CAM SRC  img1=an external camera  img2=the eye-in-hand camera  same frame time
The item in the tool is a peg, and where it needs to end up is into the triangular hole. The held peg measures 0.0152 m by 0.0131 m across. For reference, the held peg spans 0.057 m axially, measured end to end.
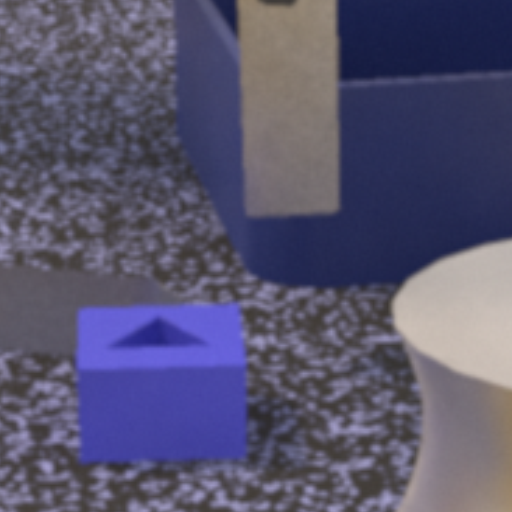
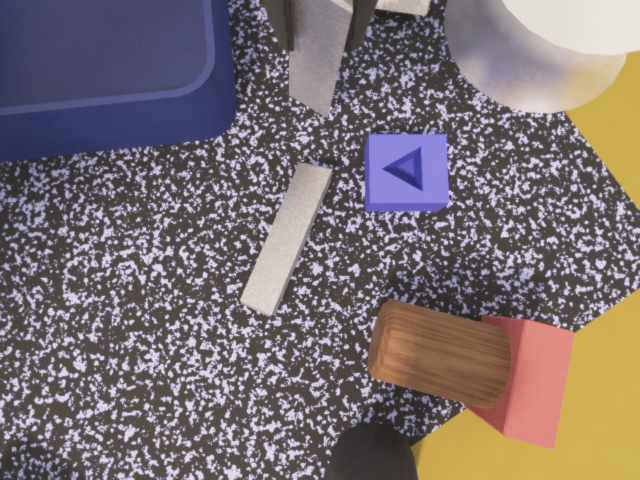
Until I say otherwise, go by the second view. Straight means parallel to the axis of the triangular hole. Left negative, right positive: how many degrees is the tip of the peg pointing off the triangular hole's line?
-5°

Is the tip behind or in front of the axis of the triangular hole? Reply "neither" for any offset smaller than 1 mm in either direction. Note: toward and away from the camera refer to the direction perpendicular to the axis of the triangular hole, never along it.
behind
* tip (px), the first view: [291, 207]
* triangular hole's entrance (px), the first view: [160, 335]
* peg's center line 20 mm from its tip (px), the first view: [287, 90]
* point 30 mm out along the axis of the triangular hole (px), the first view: [155, 145]
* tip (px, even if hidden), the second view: [314, 97]
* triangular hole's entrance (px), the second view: [408, 168]
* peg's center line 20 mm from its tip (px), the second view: [318, 67]
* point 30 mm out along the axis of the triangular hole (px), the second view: [430, 136]
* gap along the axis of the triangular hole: 9.5 mm
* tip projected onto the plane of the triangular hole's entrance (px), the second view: [314, 109]
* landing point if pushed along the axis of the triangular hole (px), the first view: [291, 263]
